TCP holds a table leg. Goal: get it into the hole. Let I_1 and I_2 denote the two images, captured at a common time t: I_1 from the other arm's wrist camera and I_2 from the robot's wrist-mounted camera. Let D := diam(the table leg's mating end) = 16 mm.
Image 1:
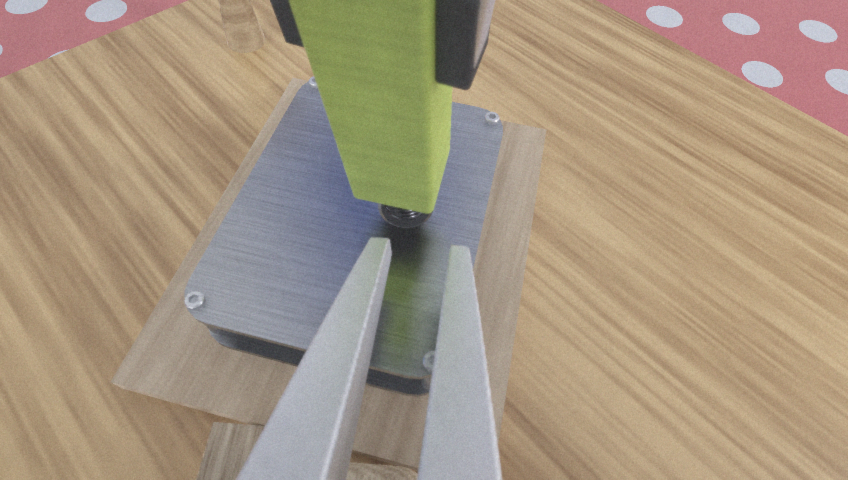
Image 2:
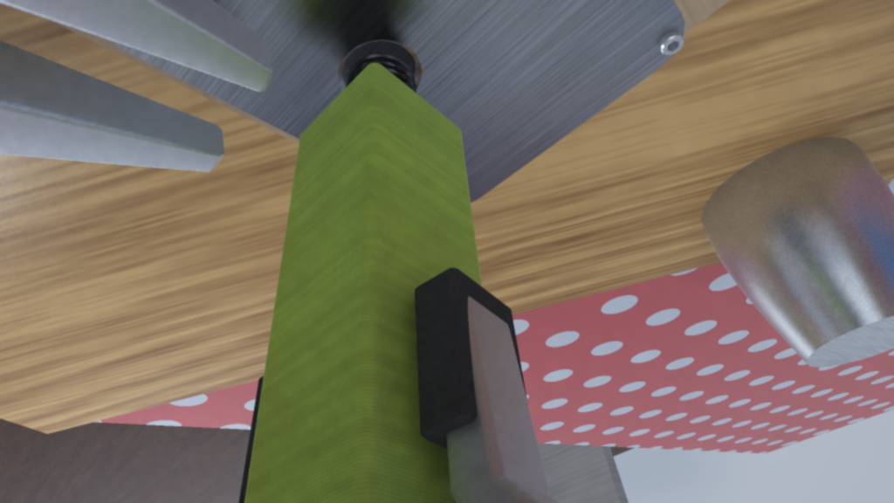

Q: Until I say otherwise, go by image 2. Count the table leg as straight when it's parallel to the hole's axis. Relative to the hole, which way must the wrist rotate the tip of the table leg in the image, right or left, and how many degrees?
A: Left, 6 degrees
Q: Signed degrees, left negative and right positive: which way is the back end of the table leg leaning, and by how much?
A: -6°
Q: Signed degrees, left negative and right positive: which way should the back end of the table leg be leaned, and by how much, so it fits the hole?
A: +6°
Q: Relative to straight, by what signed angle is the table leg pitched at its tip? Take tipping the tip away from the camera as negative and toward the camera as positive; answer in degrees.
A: -9°
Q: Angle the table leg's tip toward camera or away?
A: toward
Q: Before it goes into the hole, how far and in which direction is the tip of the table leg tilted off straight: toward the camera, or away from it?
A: 9° away from the camera
